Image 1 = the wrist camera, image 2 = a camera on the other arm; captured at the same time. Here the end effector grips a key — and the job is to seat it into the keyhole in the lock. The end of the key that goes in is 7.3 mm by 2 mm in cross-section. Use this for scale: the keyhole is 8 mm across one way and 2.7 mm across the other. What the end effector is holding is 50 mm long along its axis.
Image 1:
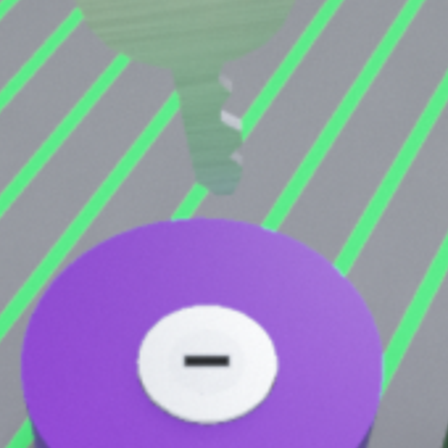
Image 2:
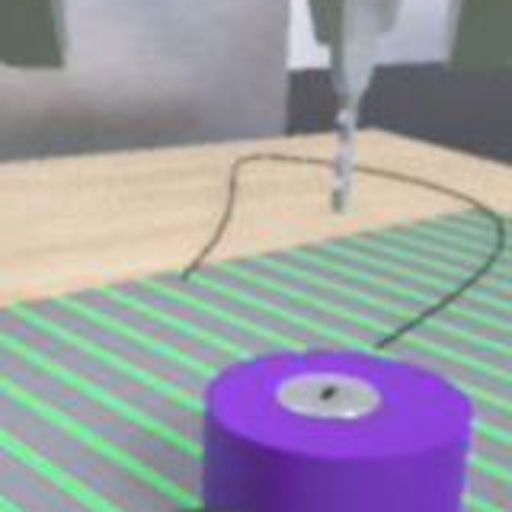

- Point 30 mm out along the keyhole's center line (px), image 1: x=210, y=249
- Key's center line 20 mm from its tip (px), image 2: x=347, y=117
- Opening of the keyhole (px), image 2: x=328, y=393
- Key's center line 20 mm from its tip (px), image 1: x=205, y=85
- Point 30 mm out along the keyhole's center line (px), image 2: x=336, y=269
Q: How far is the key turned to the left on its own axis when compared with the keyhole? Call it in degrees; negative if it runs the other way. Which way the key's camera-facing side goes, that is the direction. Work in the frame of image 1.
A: 0
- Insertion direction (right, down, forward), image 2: [-0.04, 0.91, 0.41]
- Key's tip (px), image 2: x=338, y=212
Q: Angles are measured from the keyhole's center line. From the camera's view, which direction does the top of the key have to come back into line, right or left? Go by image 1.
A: Right
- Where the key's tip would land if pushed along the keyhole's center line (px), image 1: x=218, y=361
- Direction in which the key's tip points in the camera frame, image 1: [0.16, 0.55, 0.82]
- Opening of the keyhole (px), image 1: x=207, y=361
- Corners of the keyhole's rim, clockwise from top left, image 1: x=183, y=354, x=230, y=354, x=230, y=367, x=183, y=367
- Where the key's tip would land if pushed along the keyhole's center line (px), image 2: x=325, y=396
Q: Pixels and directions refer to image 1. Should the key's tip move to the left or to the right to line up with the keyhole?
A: Left
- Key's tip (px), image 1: x=225, y=189
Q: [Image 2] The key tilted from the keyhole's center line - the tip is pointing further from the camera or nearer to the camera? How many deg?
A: 9° nearer
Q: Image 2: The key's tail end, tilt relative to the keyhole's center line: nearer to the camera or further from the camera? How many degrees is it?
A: 9° further
